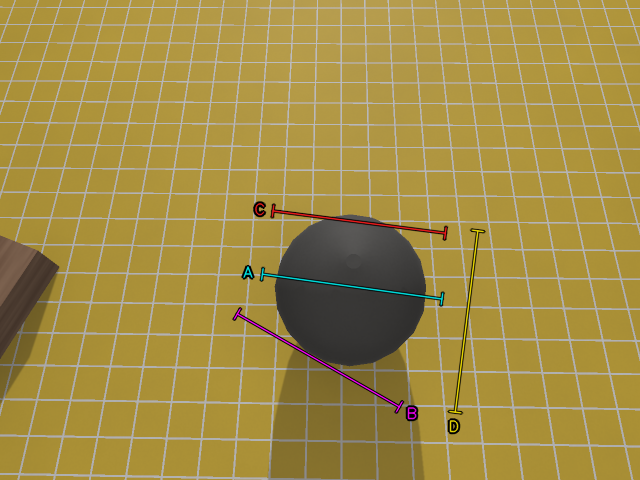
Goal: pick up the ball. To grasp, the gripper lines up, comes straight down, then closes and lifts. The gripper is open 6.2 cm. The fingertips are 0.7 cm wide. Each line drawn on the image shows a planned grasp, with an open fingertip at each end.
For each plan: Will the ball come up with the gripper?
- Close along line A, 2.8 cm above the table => Yes
